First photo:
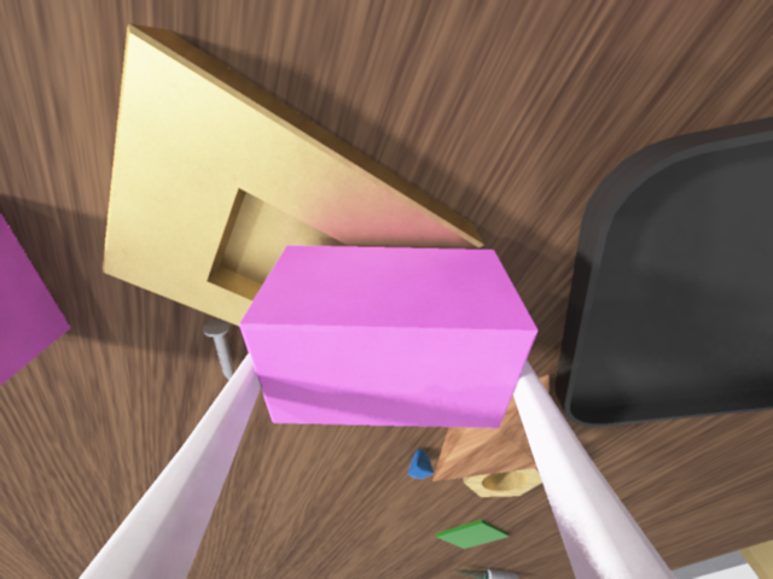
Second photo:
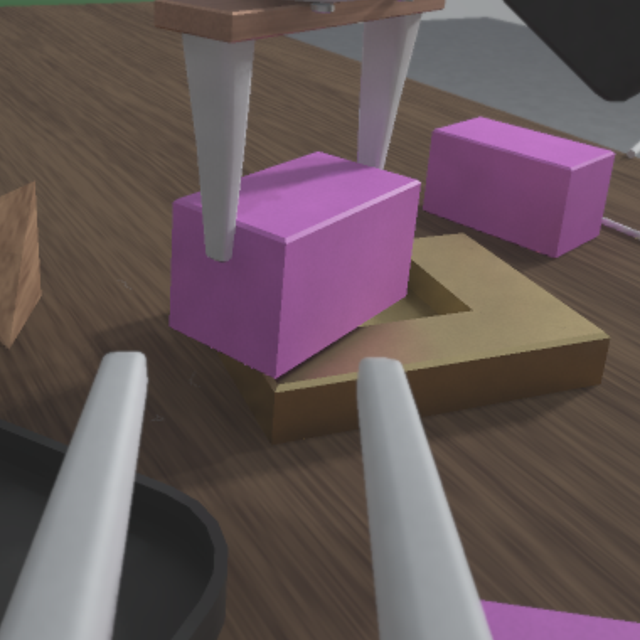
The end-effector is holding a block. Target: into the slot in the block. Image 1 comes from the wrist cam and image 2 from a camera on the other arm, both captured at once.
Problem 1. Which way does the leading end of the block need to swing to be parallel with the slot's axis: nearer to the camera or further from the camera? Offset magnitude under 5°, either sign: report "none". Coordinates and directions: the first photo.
none
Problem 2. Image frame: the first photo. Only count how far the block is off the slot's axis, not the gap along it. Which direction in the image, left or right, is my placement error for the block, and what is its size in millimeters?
Right, 23.6 mm
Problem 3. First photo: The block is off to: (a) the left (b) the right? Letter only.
b
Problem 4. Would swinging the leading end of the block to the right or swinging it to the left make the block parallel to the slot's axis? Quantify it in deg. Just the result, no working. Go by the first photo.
Left, 1°
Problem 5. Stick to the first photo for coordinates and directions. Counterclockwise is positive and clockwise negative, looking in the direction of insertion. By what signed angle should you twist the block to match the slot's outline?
-31°
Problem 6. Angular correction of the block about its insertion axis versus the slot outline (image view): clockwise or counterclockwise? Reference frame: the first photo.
clockwise
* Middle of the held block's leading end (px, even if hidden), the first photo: (389, 293)
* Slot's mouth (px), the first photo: (316, 283)
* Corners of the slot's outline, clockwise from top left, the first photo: (238, 187), (425, 286), (370, 351), (206, 281)
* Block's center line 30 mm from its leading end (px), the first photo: (387, 366)
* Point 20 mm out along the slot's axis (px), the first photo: (302, 325)
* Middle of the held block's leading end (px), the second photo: (293, 313)
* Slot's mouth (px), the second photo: (347, 294)
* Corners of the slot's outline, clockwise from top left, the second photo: (226, 279), (410, 258), (473, 310), (269, 339)
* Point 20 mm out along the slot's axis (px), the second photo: (353, 230)
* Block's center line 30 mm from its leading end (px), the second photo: (302, 208)
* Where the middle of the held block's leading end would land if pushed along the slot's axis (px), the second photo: (293, 321)
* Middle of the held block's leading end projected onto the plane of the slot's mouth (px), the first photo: (389, 289)
